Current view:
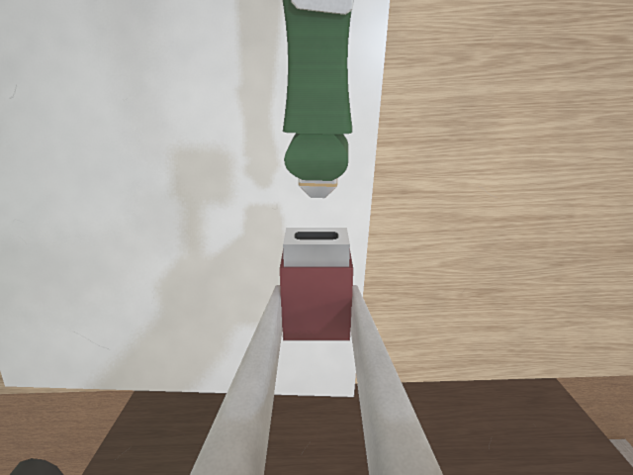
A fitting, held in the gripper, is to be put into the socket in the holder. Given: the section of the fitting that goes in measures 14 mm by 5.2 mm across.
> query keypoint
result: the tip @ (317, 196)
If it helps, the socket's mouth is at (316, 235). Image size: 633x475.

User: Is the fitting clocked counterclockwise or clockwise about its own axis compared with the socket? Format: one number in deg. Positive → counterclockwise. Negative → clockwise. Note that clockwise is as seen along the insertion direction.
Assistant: -4
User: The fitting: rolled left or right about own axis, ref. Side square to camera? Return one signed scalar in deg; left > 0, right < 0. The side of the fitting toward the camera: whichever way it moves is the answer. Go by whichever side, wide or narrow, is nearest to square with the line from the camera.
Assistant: 4
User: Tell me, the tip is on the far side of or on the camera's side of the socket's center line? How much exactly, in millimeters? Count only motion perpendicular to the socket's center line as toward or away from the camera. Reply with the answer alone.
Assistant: Far side, 7 mm
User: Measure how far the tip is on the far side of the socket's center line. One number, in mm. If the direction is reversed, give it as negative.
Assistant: 7
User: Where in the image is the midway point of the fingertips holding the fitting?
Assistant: (321, 14)
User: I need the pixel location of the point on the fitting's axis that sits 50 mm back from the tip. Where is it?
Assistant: (318, 42)
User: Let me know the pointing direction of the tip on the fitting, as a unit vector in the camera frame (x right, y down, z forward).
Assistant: [0.00, 0.87, 0.50]
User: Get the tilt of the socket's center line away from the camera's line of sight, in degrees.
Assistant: 65 degrees
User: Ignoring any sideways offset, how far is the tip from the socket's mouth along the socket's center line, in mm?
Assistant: 12 mm
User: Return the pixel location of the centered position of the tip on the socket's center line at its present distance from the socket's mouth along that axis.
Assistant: (316, 203)
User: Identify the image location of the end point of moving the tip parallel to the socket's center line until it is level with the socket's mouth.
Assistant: (317, 228)
